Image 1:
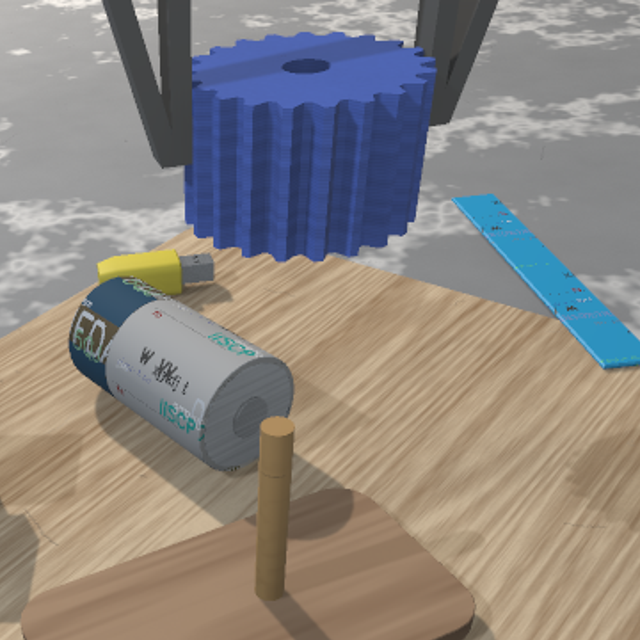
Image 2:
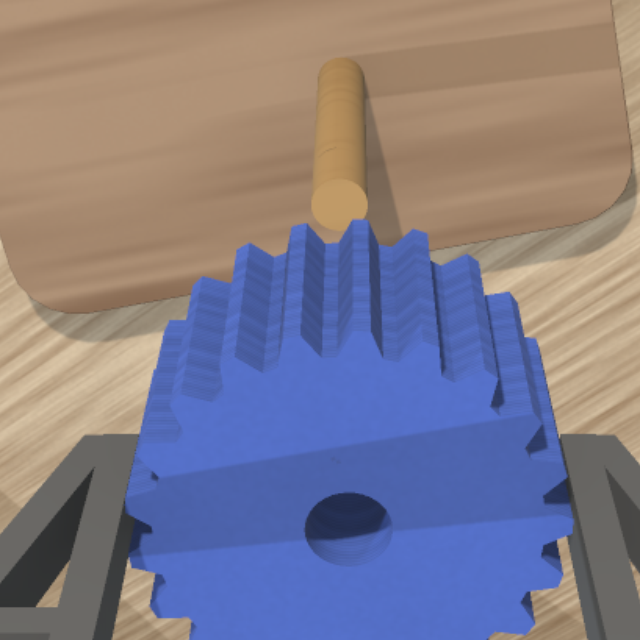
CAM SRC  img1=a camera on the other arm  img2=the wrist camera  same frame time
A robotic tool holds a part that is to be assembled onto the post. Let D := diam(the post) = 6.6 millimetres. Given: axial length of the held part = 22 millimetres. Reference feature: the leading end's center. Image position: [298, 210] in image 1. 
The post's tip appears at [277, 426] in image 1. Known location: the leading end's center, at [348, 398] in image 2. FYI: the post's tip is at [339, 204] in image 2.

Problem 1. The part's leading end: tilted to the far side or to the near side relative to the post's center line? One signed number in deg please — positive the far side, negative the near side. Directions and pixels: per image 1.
0
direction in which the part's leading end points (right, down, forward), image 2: [0.00, -0.42, 0.91]
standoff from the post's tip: 4.34 cm
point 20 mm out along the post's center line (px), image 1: [282, 335]
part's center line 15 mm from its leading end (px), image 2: [348, 484]
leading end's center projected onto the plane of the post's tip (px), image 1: [285, 429]
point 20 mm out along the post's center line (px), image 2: [338, 278]
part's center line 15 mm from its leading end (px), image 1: [303, 114]
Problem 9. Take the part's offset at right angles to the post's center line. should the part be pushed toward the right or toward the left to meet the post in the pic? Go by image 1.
toward the left
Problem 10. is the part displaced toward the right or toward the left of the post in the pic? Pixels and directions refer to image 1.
toward the right
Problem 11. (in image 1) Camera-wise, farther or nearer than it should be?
Nearer
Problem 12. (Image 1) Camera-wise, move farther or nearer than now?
Farther
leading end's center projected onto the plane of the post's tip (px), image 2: [348, 216]
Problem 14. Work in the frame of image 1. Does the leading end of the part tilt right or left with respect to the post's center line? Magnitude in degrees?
0°
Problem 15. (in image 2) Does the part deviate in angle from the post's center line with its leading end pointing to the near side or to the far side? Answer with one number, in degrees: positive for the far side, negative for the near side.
0
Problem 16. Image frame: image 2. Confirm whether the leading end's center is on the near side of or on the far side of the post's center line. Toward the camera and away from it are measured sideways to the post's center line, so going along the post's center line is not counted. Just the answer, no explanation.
far side
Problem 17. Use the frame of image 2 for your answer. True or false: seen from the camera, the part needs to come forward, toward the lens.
True
